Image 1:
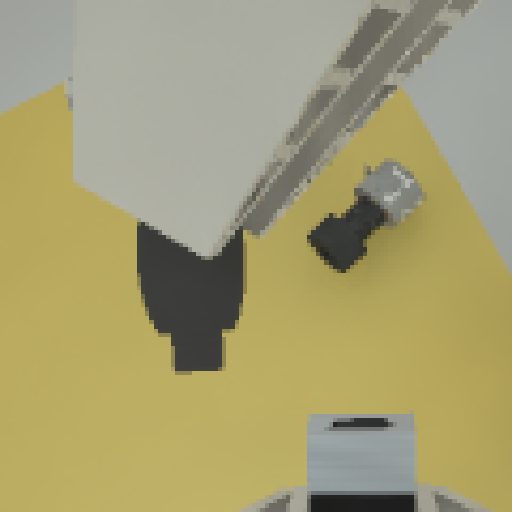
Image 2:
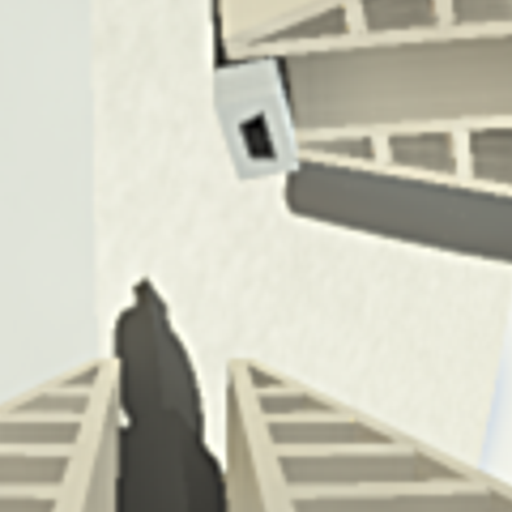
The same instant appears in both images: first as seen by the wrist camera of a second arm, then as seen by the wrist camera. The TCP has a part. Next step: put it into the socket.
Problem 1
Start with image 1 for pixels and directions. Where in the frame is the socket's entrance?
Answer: (361, 423)

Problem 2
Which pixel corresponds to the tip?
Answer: (199, 368)

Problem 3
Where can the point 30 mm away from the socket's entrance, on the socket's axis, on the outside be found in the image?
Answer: (356, 124)

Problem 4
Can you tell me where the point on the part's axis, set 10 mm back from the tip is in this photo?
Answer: (193, 288)

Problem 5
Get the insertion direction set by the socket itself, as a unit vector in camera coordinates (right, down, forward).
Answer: [0.01, 0.94, 0.33]

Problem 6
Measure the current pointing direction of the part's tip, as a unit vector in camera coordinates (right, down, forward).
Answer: [0.01, 0.90, 0.44]

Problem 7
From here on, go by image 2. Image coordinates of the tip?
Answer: (148, 293)

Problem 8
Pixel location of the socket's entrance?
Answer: (257, 139)

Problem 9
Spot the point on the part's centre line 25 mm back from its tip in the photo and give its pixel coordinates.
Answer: (168, 466)

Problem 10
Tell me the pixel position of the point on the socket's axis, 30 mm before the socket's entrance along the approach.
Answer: (271, 368)

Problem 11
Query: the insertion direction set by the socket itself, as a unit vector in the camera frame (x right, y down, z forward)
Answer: [0.01, -0.74, 0.68]

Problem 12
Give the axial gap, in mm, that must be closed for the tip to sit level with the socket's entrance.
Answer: 1 mm

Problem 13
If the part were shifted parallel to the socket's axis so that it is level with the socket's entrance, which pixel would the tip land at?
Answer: (149, 285)

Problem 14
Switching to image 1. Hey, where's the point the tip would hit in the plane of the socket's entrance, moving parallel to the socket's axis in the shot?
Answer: (200, 378)

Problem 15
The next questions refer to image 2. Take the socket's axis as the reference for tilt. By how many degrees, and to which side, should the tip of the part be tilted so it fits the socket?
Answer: 6.7° to the right

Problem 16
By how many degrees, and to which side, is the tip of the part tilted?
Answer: 6.7° to the left

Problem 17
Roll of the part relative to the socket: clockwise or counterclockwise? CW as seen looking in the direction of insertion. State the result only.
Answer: Counterclockwise

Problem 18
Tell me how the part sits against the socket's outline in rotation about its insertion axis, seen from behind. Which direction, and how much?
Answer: Counterclockwise, 8.7 degrees

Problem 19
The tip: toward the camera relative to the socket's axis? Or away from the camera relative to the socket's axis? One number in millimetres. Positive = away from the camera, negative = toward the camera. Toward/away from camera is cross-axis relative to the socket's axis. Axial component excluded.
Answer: 23

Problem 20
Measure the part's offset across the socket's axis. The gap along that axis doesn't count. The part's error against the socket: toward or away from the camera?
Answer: Away

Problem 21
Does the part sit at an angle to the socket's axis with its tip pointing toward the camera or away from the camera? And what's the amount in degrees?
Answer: Away, 2.0 degrees

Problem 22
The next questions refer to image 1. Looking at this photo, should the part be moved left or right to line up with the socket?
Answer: It should be moved right.

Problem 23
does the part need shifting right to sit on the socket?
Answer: yes
